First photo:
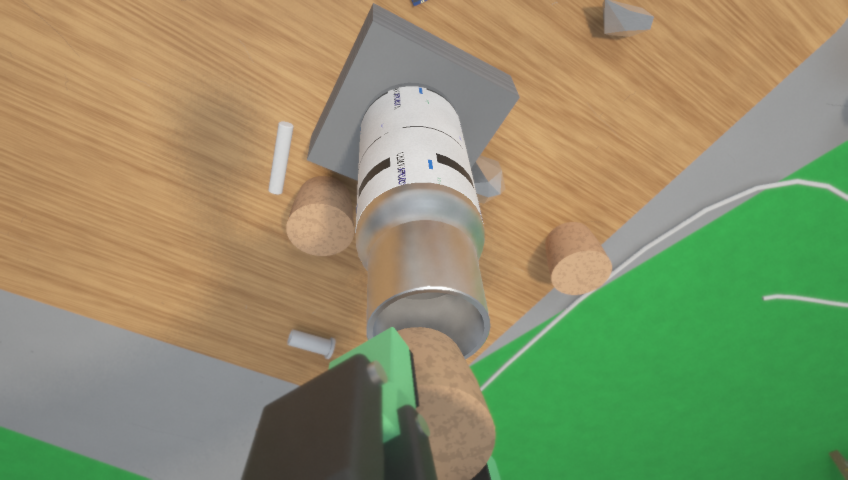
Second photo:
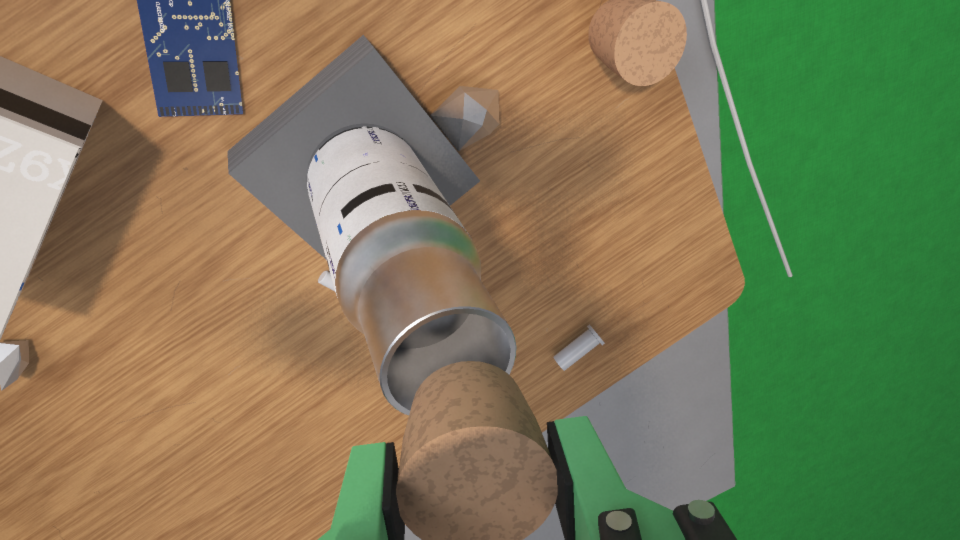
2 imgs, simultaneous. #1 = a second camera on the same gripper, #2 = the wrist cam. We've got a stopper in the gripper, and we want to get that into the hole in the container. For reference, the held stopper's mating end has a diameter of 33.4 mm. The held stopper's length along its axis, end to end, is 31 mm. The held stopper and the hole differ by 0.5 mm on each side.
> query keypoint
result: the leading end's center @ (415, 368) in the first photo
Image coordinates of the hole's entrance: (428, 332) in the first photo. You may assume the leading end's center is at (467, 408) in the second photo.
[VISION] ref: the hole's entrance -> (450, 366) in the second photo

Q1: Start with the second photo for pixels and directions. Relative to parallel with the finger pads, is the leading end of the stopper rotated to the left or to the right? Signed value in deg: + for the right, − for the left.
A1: 0
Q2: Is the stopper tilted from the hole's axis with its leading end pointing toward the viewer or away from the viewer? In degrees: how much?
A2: away, 13 deg
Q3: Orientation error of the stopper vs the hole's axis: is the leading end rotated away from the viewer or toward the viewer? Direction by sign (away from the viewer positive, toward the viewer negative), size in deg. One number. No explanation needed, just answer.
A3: 13
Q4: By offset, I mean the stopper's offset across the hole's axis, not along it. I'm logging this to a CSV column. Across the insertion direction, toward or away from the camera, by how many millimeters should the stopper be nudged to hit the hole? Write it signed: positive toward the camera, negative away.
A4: 6.0
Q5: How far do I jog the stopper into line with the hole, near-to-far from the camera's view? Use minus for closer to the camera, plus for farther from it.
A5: -6.0 mm
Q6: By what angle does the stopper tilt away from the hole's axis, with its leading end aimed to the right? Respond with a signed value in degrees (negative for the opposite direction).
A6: 11
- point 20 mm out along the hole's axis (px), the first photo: (433, 386)
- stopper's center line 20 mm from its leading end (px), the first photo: (421, 414)
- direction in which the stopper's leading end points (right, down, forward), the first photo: [-0.09, -0.40, 0.91]
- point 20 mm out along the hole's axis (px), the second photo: (474, 418)
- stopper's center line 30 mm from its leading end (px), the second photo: (477, 491)
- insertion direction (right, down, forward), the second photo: [-0.33, -0.51, 0.79]
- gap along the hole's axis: 10.7 mm
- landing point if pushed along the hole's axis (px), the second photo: (455, 381)
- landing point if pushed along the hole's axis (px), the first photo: (413, 340)
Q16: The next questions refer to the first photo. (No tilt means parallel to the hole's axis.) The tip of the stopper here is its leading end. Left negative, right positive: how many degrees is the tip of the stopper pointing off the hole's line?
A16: -3°
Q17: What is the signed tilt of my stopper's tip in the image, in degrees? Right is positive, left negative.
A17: -3°
